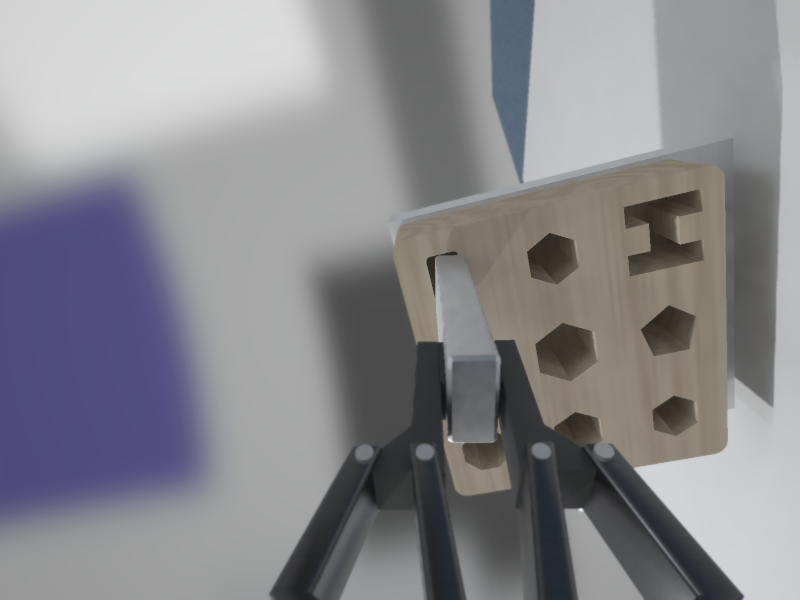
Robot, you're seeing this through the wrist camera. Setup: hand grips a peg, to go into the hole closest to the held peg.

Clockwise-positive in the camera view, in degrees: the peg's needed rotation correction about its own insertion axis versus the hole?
-12°
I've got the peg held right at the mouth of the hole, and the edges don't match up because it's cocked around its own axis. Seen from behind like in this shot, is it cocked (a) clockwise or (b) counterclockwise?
a
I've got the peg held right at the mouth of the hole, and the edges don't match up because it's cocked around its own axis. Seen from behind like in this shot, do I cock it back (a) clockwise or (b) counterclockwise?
b
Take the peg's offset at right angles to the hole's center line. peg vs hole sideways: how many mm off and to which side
1.1 mm, right
